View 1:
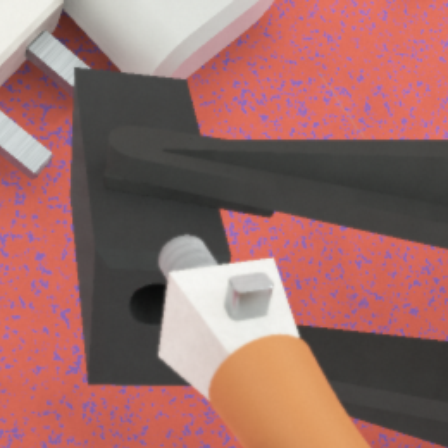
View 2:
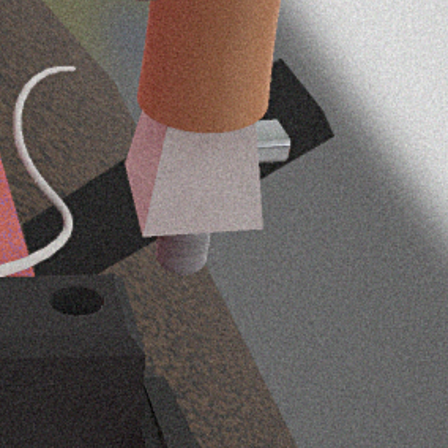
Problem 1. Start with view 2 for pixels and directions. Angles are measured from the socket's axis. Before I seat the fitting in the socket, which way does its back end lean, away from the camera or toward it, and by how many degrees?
Toward the camera, by 17 degrees.

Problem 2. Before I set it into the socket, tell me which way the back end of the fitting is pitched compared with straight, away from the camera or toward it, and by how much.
Toward the camera by 17°

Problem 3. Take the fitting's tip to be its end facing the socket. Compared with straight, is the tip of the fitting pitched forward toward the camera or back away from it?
The tip is pitched back away from the camera.

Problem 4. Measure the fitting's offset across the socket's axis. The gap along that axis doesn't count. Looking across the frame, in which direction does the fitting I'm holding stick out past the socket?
To the right.

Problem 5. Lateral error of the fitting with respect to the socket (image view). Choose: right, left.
Right

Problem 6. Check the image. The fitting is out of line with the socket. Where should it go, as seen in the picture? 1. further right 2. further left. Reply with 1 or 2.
2
